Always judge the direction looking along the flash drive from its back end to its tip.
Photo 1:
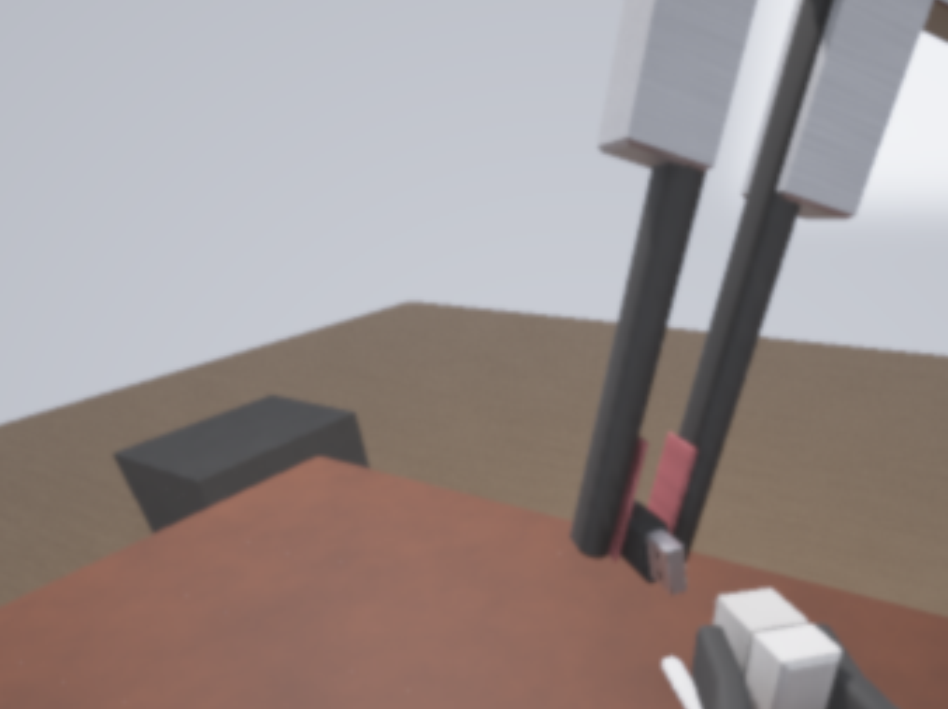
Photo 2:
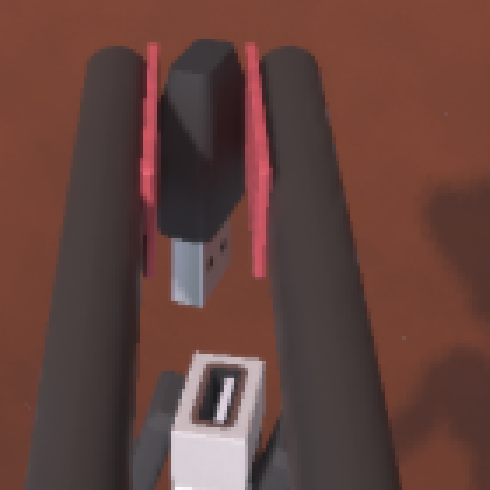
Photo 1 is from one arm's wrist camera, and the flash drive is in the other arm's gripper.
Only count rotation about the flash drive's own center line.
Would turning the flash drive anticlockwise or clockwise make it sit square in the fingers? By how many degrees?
22° anticlockwise
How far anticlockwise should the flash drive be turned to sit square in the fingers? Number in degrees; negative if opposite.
22
